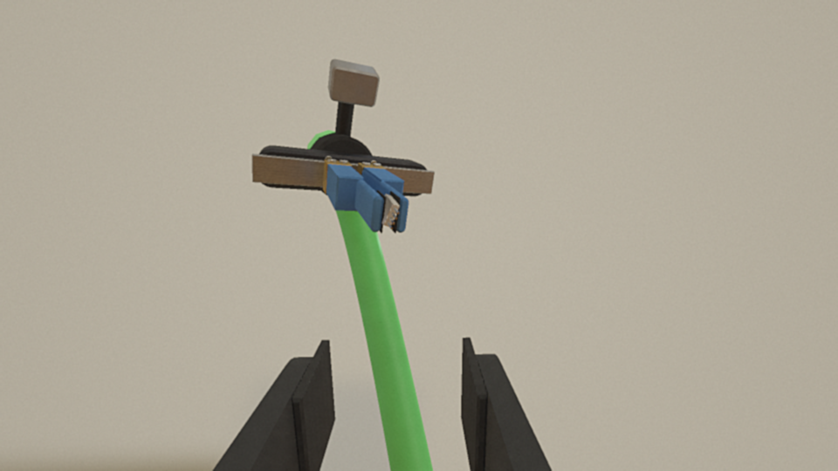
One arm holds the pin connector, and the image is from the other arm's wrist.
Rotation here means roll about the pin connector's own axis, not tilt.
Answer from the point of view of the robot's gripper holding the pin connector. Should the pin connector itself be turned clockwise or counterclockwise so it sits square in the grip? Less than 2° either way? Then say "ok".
Clockwise

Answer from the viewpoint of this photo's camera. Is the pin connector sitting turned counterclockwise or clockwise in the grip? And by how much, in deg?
Clockwise, 16°

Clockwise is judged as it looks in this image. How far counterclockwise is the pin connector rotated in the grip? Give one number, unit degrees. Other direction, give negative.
-16

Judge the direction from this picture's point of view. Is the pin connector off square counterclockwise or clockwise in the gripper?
Clockwise
